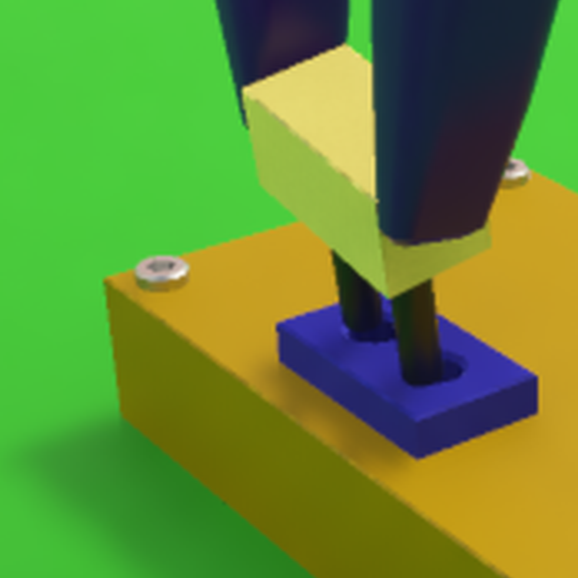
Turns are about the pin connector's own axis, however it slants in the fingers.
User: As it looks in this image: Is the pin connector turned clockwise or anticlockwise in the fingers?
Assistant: Anticlockwise
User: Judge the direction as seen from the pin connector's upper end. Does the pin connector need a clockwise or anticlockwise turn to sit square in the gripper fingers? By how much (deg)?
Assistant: 5° clockwise
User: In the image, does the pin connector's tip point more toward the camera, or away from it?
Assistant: Away
